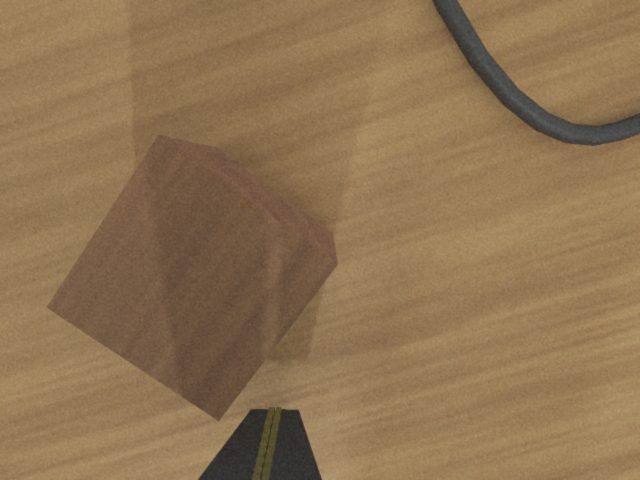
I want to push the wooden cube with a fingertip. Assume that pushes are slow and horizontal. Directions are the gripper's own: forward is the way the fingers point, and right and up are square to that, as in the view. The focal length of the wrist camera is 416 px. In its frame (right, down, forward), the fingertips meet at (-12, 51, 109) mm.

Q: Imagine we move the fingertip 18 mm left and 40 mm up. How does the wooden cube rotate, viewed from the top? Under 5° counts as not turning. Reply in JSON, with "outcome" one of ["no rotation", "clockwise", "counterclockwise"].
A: {"outcome": "clockwise"}

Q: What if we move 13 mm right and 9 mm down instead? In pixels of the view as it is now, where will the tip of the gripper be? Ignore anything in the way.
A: (323, 465)

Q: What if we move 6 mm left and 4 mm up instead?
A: (253, 422)
